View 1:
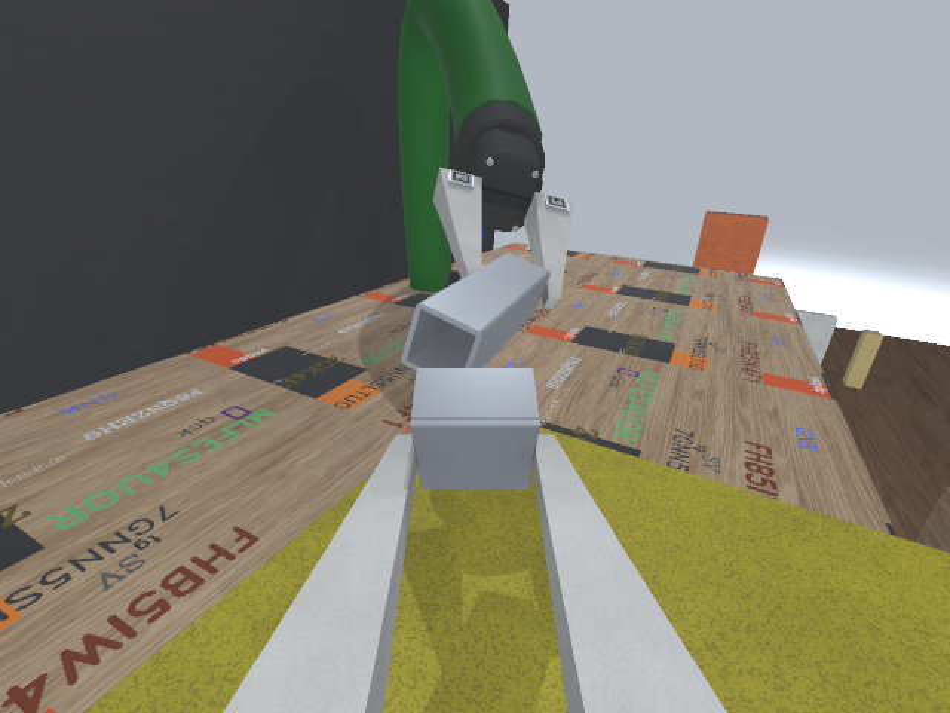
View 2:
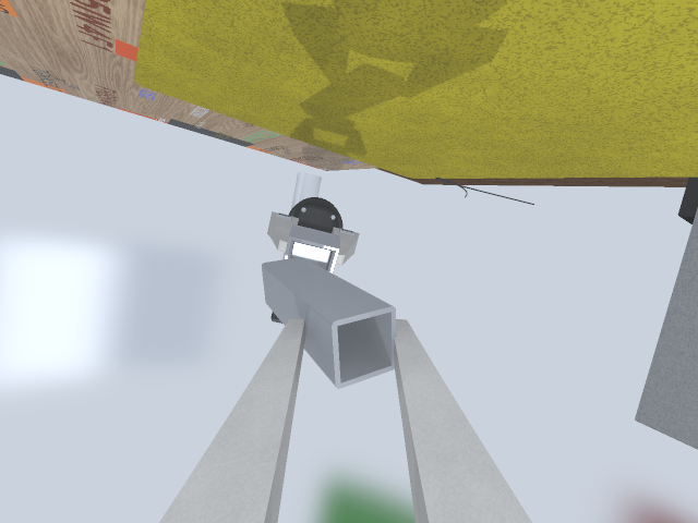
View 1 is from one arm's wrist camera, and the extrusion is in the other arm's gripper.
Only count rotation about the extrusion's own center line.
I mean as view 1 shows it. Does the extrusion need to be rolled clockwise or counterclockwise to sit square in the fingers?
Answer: counterclockwise
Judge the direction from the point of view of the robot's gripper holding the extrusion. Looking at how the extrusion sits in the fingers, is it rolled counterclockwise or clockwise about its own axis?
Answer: counterclockwise
